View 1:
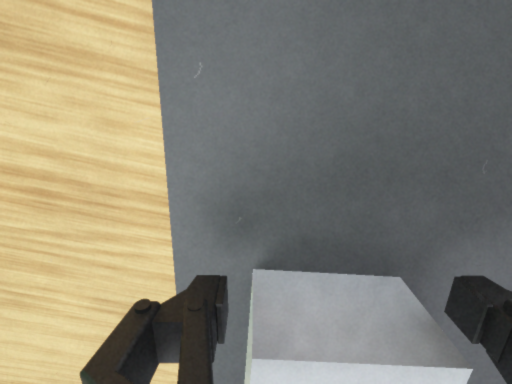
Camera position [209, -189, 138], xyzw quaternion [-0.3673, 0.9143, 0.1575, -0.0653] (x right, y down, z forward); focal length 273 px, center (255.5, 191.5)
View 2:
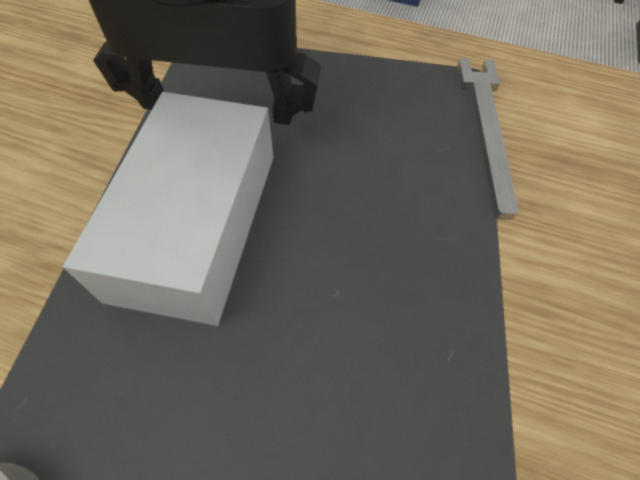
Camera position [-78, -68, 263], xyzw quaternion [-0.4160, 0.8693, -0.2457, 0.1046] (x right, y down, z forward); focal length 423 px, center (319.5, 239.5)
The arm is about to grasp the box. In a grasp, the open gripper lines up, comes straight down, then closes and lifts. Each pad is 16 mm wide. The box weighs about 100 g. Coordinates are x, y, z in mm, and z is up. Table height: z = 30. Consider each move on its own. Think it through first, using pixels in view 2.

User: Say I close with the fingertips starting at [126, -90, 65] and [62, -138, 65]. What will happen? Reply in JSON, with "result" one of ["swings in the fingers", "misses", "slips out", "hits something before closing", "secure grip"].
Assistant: Open fingertips: [129, 162] and [254, 190]
Their height above the table: 35 mm
Way in: clear.
The fingers overlap it by 11 mm from their tips.
Width at the pads: 70 mm
Once gripped, the pads press on it head-on.
Weight: about 100 g
Center of mass: [188, 201], 10 mm horizontally from the middle of where it's gripped
The pads can hold that.
Answer: {"result": "secure grip"}

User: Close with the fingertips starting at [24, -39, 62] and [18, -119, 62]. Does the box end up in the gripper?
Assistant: Open fingertips: [129, 344] and [273, 261]
Their height above the table: 32 mm
Way in: clear.
The fingers overlap it by 14 mm from their tips.
They meet a corner or a slope.
That's too steep for friction to hold.
Answer: No

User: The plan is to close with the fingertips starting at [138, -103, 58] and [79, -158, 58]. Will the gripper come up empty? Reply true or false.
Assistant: Open fingertips: [143, 149] and [266, 163]
Their height above the table: 28 mm
Way in: clear.
The fingers overlap it by 18 mm from their tips.
Width at the pads: 70 mm
Once gripped, the pads press on it head-on.
Weight: about 100 g
Center of mass: [188, 201], 33 mm horizontally from the middle of where it's gripped
The pads can hold that.
Answer: false

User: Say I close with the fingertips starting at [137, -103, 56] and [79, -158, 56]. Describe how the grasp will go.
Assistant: Open fingertips: [143, 151] and [266, 165]
Their height above the table: 26 mm
Way in: clear.
The fingers overlap it by 20 mm from their tips.
Width at the pads: 70 mm
Once gripped, the pads press on it head-on.
Weight: about 100 g
Center of mass: [188, 201], 32 mm horizontally from the middle of where it's gripped
The pads can hold that.
Answer: It's held firmly, and lifts cleanly.

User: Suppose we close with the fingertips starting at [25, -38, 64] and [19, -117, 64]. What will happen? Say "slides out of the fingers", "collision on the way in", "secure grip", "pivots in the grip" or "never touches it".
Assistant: Open fingertips: [124, 344] and [269, 260]
Their height above the table: 34 mm
Way in: clear.
The fingers overlap it by 12 mm from their tips.
They meet a corner or a slope.
That's too steep for friction to hold.
Answer: slides out of the fingers

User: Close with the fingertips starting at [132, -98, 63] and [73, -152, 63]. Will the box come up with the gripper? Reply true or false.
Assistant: Open fingertips: [137, 154] and [263, 169]
Their height above the table: 33 mm
Way in: clear.
The fingers overlap it by 13 mm from their tips.
Width at the pads: 70 mm
Once gripped, the pads press on it head-on.
Weight: about 100 g
Center of mass: [188, 201], 24 mm horizontally from the middle of where it's gripped
The pads can hold that.
Answer: true
